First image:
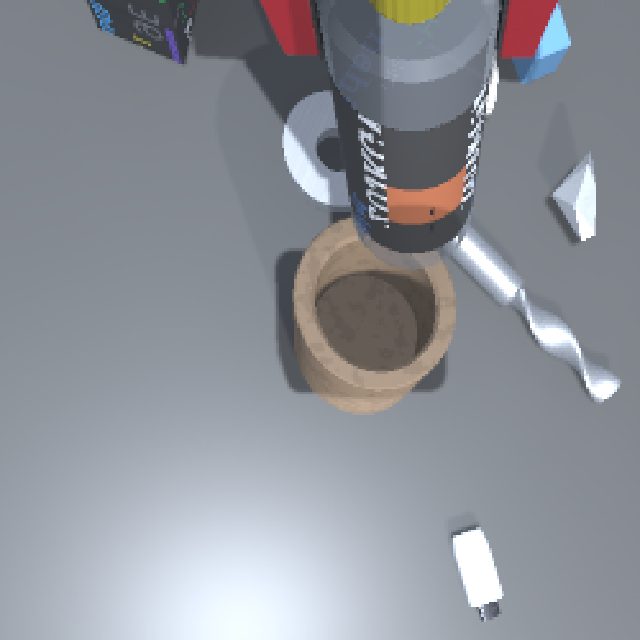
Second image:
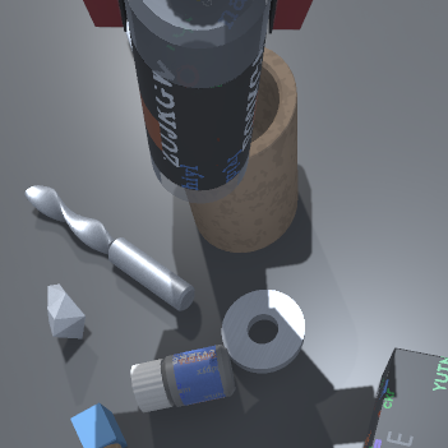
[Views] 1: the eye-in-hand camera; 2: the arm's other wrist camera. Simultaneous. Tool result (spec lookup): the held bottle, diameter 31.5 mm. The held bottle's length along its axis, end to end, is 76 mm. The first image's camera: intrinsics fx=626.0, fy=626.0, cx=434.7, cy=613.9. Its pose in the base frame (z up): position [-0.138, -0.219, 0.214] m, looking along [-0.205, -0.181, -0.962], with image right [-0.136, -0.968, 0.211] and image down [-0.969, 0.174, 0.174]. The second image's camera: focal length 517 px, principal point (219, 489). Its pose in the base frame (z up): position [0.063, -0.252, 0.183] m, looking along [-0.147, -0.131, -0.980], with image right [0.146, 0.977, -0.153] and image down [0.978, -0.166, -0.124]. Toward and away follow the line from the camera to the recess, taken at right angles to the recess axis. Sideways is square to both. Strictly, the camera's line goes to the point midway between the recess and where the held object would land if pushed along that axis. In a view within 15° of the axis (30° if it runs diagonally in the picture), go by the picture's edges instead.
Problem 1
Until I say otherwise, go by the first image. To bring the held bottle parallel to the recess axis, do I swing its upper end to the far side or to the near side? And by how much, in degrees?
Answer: Near side, 4°

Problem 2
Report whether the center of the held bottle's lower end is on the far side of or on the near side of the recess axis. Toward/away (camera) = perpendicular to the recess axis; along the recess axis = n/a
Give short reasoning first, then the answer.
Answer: The first image: bottom at (411, 214), recess at (377, 303)
The second image: bottom at (199, 157), recess at (228, 101)
Let g be the gap along the axis, d the offset away from the first image's camera, and s the offset to the right in the first image
s ≈ -0.3 mm
In the first image it looks 23.8 mm out along the axis: 0.3 g + 0.95 d = 23.8
In the second image it looks -12.4 mm out along the axis: 0.7 g - 0.61 d + 0.36 s = -12.4
Solving: g = 3.3 mm, d = 24.0 mm
Answer: Far side

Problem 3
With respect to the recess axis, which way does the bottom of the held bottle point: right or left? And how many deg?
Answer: Right, 13°
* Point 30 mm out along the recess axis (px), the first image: (393, 264)
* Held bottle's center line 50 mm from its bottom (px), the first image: (409, 51)
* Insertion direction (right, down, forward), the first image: [-0.21, -0.17, 0.96]
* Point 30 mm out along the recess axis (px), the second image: (213, 8)
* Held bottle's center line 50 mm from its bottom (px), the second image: (198, 22)
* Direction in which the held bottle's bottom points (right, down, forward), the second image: [-0.03, -0.03, 1.00]
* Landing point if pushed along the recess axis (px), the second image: (201, 165)
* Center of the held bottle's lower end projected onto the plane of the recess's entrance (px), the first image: (409, 219)

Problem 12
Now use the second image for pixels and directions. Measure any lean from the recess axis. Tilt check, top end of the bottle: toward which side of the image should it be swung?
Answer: Left

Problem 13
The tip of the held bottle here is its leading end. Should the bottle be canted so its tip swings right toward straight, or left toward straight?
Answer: Right
